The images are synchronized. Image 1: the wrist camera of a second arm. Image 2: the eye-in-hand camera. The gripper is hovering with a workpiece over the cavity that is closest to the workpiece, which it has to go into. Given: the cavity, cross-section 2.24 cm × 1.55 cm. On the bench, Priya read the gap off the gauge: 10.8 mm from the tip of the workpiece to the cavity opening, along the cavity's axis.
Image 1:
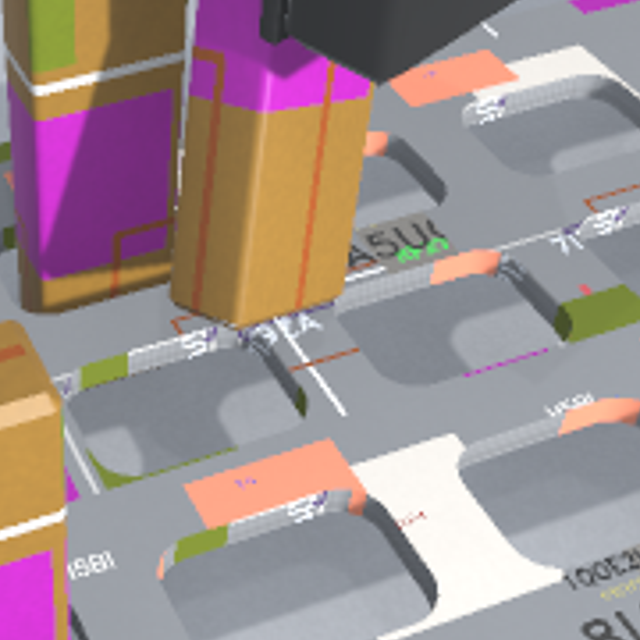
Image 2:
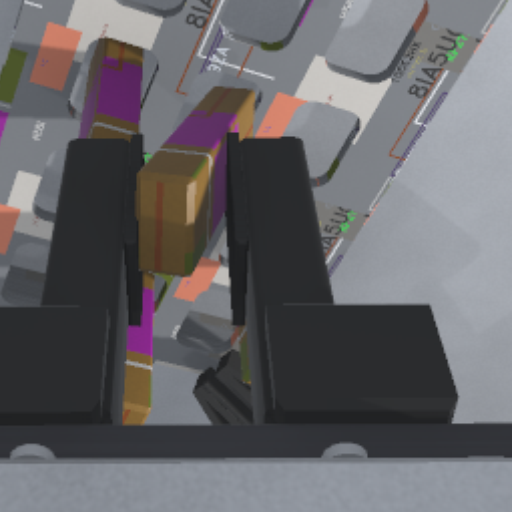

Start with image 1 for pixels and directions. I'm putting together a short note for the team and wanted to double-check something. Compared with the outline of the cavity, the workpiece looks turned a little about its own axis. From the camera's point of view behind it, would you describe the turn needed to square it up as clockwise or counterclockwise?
Clockwise

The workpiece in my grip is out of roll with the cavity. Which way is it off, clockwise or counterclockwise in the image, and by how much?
Counterclockwise, by 21°.

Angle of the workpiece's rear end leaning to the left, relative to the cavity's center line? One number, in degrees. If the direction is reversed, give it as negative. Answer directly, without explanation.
-1

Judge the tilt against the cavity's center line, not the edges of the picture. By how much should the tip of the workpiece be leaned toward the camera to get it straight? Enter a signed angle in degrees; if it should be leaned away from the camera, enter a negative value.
-24°

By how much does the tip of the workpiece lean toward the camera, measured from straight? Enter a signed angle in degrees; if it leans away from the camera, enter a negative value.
24°

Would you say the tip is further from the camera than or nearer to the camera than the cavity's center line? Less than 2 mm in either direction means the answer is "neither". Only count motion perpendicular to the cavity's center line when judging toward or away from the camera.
further

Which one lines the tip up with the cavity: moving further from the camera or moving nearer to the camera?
nearer

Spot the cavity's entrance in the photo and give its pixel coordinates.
[184, 396]

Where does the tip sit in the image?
[255, 304]

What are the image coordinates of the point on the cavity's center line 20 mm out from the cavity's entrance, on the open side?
[194, 242]

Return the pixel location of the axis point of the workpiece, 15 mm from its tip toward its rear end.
[275, 146]

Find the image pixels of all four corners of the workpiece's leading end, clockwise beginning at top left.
[177, 308], [274, 281], [331, 301], [235, 331]

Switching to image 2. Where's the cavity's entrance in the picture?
[215, 116]

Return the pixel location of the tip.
[232, 123]

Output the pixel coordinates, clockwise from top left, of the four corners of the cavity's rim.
[200, 65], [268, 86], [229, 164], [164, 145]

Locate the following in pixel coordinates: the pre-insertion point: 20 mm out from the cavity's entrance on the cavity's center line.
[219, 174]

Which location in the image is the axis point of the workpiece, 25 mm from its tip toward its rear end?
[206, 162]

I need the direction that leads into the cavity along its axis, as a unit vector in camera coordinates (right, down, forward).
[0.00, -0.55, 0.84]

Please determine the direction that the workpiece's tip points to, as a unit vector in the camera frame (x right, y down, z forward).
[0.25, -0.23, 0.94]

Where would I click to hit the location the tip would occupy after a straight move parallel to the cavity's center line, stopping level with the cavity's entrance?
[229, 94]

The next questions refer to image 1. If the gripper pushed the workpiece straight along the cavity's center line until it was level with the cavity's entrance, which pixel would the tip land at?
[246, 383]
